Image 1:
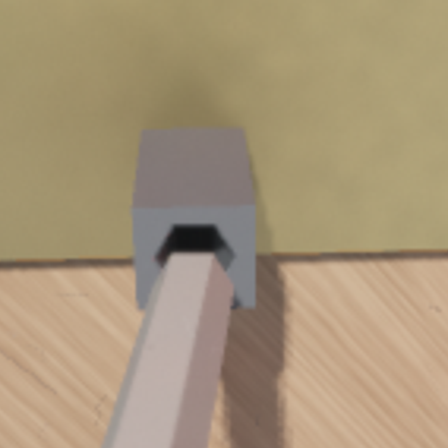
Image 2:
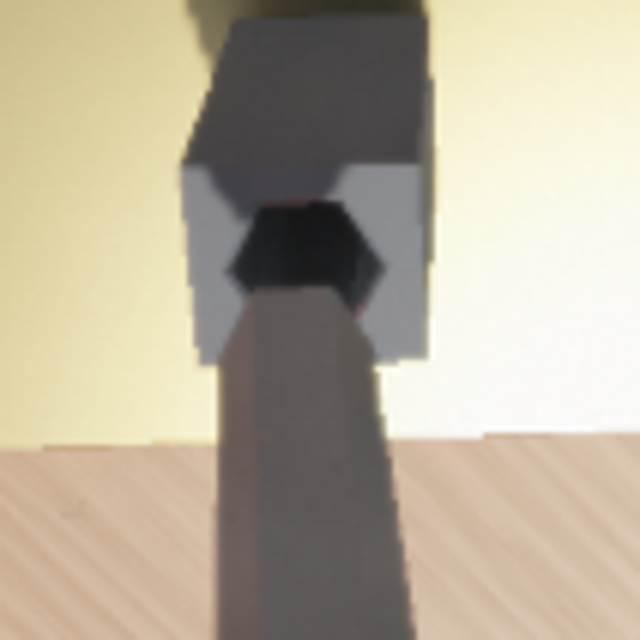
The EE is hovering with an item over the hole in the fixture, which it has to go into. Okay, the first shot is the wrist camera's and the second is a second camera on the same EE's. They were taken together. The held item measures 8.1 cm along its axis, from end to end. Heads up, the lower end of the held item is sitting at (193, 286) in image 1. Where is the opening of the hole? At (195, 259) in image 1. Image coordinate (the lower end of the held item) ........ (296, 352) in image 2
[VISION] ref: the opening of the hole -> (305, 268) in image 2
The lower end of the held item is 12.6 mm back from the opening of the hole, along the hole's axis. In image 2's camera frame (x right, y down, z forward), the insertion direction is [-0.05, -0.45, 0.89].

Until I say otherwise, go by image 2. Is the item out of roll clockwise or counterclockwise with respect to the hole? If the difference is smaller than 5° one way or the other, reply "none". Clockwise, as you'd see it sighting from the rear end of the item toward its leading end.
none
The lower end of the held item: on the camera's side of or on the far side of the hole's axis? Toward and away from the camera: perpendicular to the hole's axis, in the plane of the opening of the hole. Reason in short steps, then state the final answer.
Image 2: leading end at (296, 352), hole at (305, 268)
Image 1: leading end at (193, 286), hole at (195, 259)
Let g be the gap along the axis, d the offset away from image 2's camera, and s the offset to the right in image 2
s ≈ 0.5 mm
In image 2 it looks 5.7 mm out along the axis: 0.37 g + 0.93 d = 5.7
In image 1 it looks 3.6 mm out along the axis: 0.37 g - 0.9 d - 0.21 s = 3.6
Solving: g = 12.7 mm, d = 1.1 mm
Answer: Far side
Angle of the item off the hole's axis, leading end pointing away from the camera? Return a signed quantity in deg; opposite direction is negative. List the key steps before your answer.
If it were straight, the item would be seen about 24° from end-on
It's seen about 23° from end-on
Its rear end leans 24 - 23 = 1° towards the camera, so its leading end points away from the camera
Answer: 1
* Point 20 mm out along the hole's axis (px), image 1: (196, 318)
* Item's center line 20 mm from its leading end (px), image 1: (177, 354)
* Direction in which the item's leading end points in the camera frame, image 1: [0.05, -0.45, 0.89]
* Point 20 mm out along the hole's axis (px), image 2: (283, 380)
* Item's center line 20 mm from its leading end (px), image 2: (305, 482)
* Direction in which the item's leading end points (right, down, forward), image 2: [-0.15, -0.44, 0.89]
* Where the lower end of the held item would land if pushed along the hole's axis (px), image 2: (309, 283)
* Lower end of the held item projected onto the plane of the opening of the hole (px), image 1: (193, 251)
